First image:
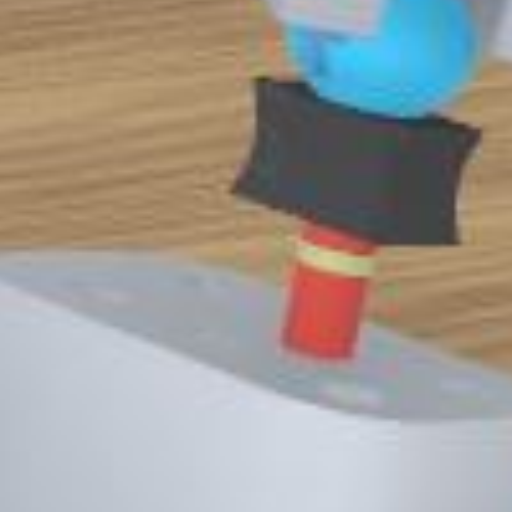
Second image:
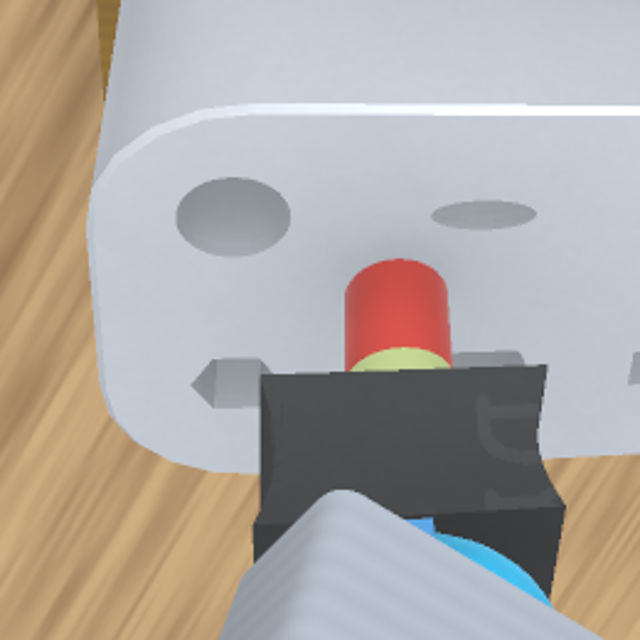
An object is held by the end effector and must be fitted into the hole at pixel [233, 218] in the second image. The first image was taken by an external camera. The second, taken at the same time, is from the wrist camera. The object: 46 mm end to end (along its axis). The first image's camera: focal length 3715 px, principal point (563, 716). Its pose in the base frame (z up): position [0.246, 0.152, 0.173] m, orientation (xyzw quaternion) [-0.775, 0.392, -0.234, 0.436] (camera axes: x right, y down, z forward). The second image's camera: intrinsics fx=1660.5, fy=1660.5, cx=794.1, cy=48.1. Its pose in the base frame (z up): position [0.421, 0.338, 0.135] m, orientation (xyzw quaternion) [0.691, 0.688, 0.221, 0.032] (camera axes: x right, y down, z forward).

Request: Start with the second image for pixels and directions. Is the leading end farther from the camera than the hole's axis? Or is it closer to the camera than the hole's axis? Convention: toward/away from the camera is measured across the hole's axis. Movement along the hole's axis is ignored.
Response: Farther

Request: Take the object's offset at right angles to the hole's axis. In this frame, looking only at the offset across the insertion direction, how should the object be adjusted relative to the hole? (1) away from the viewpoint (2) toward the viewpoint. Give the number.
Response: 2

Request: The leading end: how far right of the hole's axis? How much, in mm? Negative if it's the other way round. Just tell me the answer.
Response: 10.1

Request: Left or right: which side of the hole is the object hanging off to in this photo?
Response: right

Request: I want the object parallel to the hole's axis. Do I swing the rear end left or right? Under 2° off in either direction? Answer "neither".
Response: neither

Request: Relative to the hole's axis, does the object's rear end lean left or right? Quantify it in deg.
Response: 0.1° left
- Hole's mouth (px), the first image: (353, 394)
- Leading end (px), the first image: (316, 351)
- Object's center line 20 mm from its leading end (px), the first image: (363, 128)
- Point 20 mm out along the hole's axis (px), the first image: (400, 164)
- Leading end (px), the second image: (396, 292)
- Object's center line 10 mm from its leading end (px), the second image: (400, 411)
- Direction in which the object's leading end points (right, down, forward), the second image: [-0.21, -0.63, 0.75]
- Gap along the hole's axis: 0.6 mm
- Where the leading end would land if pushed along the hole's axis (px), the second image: (395, 285)
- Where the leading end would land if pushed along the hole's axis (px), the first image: (315, 357)

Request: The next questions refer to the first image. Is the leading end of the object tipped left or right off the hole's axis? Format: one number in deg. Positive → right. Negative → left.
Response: -0.5
